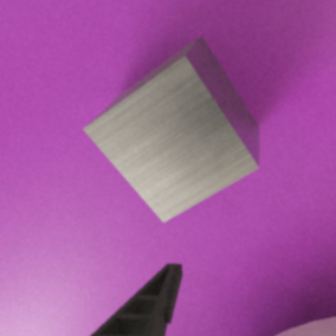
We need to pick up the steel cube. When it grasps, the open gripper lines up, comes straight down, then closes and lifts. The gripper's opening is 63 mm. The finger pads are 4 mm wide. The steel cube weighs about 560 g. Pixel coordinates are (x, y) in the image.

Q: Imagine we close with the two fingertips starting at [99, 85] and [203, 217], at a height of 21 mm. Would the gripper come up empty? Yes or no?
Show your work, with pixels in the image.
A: Way in: clear.
The fingers overlap it by 21 mm from their tips.
Width at the pads: 41 mm
Once gripped, the pads press on it head-on.
Weight: about 560 g
Center of mass: [182, 128], 16 mm horizontally from the middle of where it's gripped
The pads can hold that.
Answer: No
